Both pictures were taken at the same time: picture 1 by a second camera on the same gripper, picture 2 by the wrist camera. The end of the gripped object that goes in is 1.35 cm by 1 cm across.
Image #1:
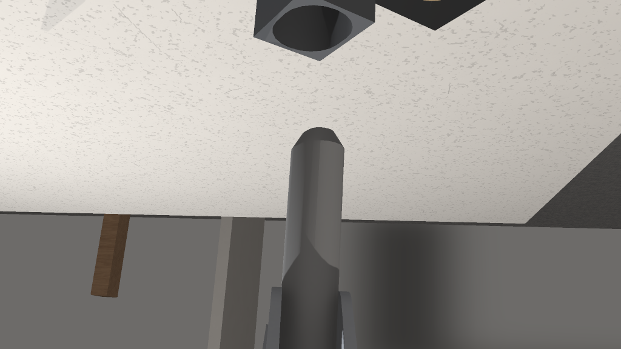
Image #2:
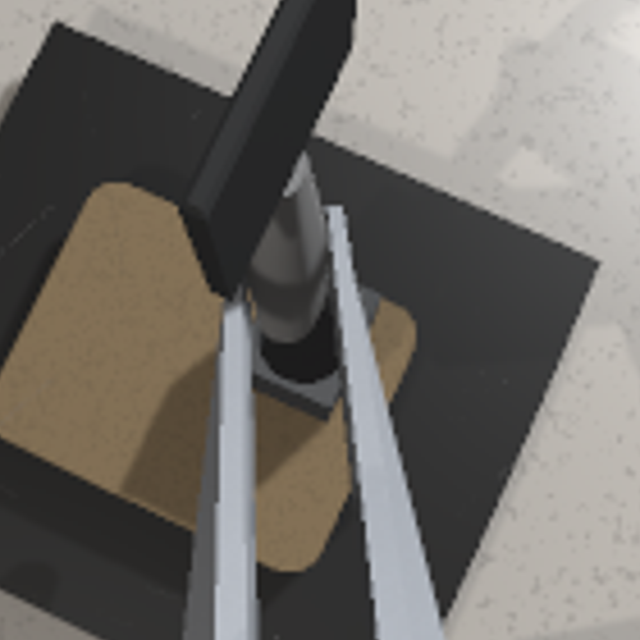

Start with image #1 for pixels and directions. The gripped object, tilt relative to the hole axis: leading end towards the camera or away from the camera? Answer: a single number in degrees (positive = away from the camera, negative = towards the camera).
0
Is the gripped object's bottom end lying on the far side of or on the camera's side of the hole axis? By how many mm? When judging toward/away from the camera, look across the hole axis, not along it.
Far side, 0.5 mm
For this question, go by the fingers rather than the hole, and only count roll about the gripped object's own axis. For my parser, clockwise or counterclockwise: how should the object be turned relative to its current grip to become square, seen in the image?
counterclockwise
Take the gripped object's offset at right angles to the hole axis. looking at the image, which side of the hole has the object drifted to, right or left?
right
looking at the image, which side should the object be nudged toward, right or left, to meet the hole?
left
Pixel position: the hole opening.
(311, 30)
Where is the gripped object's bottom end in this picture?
(318, 133)
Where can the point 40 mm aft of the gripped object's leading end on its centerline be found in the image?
(308, 315)
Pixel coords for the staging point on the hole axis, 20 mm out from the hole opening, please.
(307, 106)
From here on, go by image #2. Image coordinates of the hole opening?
(308, 329)
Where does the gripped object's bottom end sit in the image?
(291, 306)
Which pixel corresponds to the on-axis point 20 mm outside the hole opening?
(308, 313)
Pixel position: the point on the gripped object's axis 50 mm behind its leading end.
(287, 249)
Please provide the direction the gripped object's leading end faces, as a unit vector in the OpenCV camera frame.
[0.01, 0.26, 0.96]
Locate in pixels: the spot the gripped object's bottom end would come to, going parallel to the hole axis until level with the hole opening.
(292, 328)
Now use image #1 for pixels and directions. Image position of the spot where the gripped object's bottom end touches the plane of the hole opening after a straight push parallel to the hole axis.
(323, 31)
